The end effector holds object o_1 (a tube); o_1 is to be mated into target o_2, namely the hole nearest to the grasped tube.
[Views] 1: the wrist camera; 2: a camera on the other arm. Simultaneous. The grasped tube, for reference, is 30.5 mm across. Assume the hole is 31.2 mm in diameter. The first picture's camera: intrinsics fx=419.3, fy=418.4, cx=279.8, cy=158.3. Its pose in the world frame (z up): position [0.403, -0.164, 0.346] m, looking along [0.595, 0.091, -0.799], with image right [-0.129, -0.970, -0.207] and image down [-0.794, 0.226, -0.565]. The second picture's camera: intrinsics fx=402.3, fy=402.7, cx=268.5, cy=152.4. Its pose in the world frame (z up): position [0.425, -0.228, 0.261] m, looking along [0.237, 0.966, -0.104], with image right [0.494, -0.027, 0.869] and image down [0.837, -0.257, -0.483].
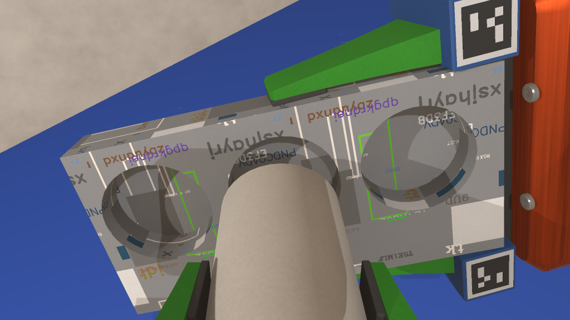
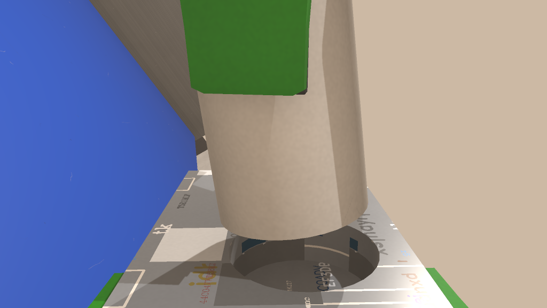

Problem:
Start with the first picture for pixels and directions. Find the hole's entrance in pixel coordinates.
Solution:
(284, 188)

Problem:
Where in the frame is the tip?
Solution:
(280, 212)

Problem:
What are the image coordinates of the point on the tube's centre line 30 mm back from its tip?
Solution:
(285, 309)

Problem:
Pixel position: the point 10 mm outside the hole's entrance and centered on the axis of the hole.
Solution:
(285, 207)

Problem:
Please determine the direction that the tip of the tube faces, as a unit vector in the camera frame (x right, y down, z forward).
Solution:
[-0.03, -0.53, 0.85]

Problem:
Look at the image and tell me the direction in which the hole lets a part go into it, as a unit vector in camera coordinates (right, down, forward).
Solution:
[-0.01, -0.43, 0.90]

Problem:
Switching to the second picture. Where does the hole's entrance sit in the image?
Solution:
(302, 248)

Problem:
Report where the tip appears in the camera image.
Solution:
(292, 205)

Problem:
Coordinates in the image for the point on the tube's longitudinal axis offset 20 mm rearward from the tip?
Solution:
(280, 110)

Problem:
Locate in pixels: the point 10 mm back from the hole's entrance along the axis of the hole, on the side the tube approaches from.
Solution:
(303, 203)

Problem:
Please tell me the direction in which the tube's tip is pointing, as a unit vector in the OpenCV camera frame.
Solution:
[0.14, 0.96, 0.25]

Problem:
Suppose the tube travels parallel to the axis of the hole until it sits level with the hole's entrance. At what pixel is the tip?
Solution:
(292, 244)

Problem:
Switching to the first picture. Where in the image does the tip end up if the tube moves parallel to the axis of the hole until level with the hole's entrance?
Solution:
(280, 195)

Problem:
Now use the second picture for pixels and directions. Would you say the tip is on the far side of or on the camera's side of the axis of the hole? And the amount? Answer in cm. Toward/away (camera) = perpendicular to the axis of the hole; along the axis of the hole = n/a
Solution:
far side, 0.16 cm

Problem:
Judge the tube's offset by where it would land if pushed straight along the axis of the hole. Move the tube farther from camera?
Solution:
No
